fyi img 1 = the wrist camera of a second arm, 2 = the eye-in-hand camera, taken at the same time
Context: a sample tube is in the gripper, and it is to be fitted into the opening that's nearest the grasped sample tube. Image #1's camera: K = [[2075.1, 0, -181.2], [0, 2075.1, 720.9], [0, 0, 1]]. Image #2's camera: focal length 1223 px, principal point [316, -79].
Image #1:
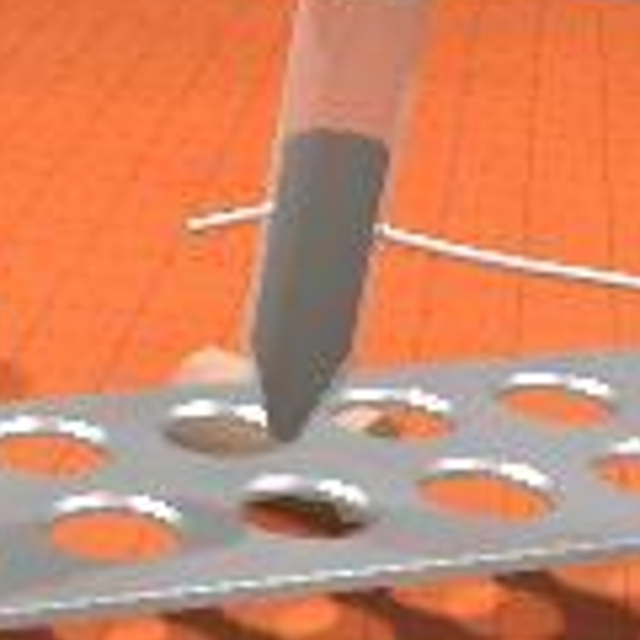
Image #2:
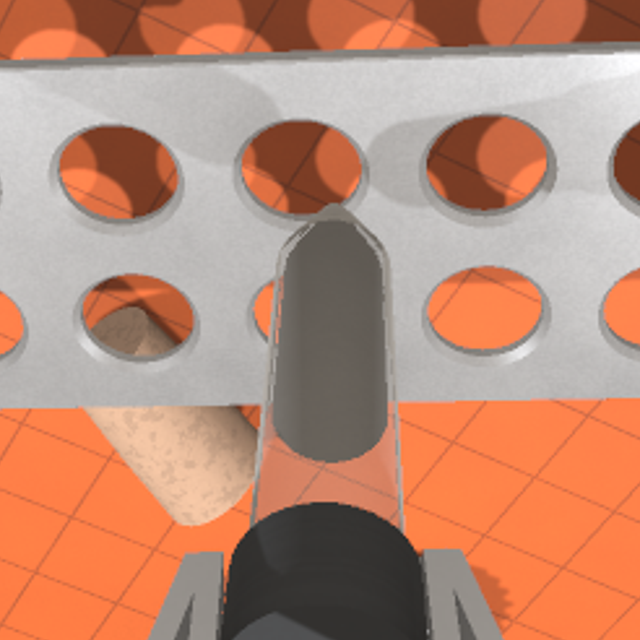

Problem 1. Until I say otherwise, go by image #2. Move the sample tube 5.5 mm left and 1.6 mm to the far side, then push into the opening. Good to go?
No. Tilt the sample tube's tail end 6° to the far side, pivoting on its tip. Then make that move, and slide it straight in.
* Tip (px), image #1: [282, 440]
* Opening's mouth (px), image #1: [304, 506]
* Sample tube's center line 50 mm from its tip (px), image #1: [345, 106]
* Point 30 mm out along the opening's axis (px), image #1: [330, 314]
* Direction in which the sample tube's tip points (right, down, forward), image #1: [-0.03, 0.80, 0.60]
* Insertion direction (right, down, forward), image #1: [-0.01, 0.86, 0.51]
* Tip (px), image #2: [334, 214]
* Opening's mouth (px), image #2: [301, 176]
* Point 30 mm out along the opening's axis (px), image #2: [293, 305]
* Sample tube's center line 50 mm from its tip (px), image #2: [328, 449]
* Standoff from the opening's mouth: 11.6 mm
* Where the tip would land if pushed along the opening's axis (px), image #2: [335, 169]
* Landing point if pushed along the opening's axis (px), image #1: [272, 513]

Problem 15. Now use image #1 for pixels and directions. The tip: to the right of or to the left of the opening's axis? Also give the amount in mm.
Left, 4.4 mm

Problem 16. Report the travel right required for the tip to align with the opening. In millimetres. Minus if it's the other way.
4.4
